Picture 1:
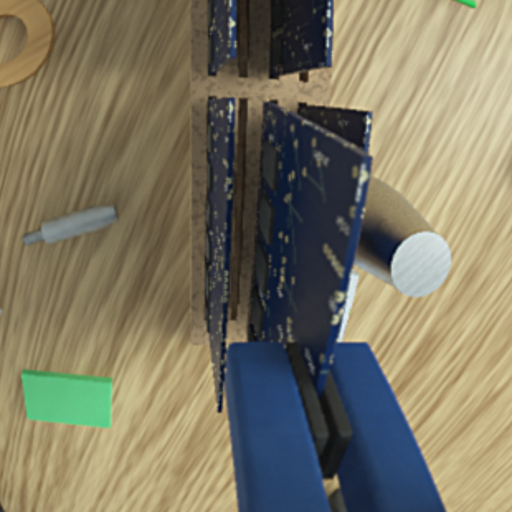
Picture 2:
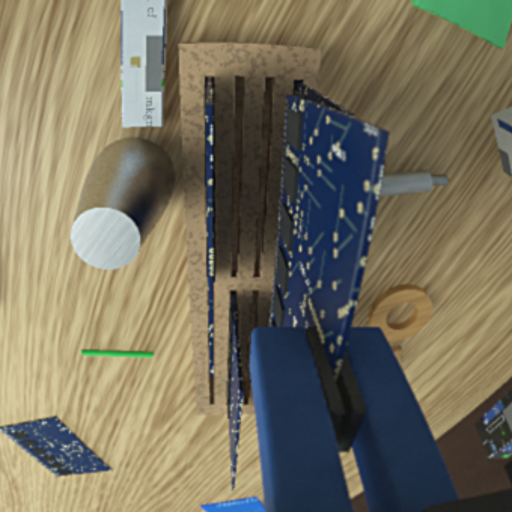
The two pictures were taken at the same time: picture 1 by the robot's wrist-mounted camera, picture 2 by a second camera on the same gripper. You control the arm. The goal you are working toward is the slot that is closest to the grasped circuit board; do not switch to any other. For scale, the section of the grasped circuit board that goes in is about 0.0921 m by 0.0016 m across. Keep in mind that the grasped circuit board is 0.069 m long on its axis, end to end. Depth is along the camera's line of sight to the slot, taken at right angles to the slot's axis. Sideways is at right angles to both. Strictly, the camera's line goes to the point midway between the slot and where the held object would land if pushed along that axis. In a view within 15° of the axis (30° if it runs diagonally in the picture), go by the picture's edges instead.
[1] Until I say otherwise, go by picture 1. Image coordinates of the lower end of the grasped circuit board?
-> (255, 252)

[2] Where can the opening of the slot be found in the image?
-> (239, 216)

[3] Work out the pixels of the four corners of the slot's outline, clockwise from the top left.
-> (238, 99), (247, 100), (237, 317), (230, 317)

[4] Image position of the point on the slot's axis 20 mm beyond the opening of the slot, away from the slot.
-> (246, 230)

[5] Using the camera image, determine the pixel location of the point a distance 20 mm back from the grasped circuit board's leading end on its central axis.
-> (267, 284)

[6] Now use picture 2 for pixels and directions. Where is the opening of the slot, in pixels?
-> (263, 187)

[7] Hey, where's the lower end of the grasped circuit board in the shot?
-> (279, 235)

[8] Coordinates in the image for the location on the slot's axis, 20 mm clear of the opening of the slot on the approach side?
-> (269, 206)

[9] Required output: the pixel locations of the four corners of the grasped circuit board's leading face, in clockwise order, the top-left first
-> (285, 101), (290, 102), (271, 338), (267, 338)

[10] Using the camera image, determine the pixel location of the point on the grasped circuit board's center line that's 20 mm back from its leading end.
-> (289, 263)

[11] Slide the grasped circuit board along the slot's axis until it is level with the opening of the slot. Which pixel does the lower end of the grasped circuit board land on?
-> (264, 187)

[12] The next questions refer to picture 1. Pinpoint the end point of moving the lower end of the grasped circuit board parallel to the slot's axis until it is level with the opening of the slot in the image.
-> (238, 216)

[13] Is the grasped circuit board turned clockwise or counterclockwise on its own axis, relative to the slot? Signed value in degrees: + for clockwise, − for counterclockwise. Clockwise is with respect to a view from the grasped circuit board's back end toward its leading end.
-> 0

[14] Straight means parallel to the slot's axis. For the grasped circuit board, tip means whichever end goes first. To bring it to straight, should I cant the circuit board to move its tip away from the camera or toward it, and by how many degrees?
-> Tip away from the camera, 5°

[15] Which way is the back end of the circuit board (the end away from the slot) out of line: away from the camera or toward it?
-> Away from the camera
